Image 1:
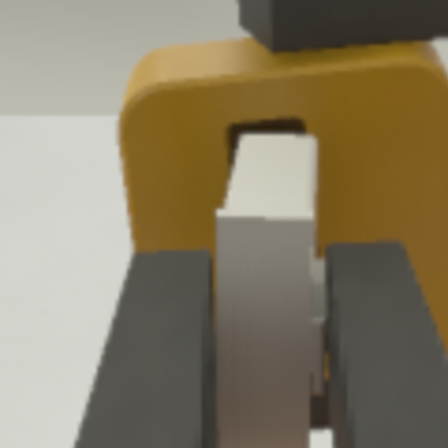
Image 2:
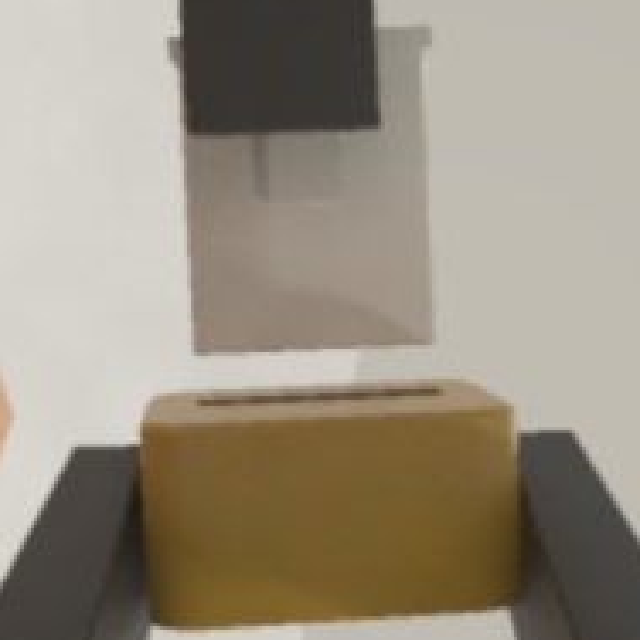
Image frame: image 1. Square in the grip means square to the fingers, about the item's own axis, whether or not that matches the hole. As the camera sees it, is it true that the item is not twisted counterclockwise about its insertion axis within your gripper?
Yes
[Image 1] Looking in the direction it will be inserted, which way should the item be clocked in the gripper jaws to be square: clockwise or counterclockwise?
Counterclockwise
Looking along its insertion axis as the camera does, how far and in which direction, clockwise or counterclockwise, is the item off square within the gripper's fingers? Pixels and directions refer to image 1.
It's 3° clockwise off square in the fingers.
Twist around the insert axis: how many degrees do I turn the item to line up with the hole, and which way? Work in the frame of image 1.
7°, counterclockwise
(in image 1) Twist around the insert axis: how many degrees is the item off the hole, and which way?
7°, clockwise
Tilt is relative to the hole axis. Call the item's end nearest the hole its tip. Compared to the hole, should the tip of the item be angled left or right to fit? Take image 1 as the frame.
Left.
